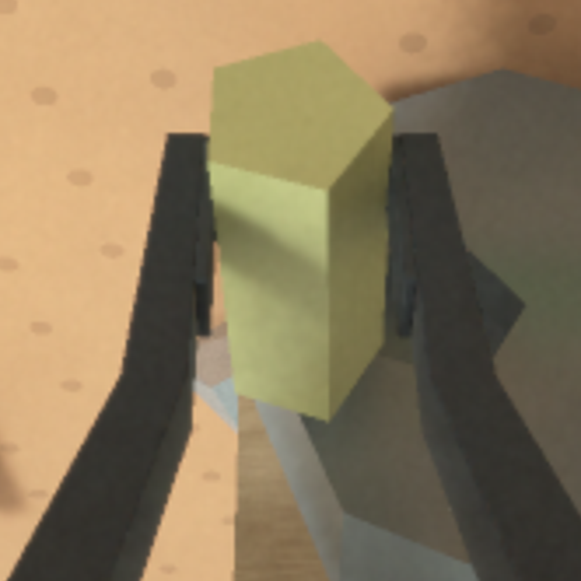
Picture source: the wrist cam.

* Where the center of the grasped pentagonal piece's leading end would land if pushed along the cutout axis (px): (301, 353)
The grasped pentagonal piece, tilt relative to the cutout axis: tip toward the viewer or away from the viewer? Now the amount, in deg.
Away, 5°
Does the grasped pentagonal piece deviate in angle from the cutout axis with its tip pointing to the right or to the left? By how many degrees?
Right, 1°
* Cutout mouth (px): (437, 304)
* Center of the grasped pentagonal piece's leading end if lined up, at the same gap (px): (438, 296)
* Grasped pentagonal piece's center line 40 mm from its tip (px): (294, 162)
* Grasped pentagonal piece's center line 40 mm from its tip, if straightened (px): (305, 141)
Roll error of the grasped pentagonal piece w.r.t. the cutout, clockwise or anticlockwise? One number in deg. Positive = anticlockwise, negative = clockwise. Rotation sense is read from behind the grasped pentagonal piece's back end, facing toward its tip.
0
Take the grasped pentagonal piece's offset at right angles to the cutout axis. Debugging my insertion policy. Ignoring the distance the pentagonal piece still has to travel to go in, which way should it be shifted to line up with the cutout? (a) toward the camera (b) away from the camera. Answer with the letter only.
b
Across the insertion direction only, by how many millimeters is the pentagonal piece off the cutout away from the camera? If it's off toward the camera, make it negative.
-10.2 mm
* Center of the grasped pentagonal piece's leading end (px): (301, 345)
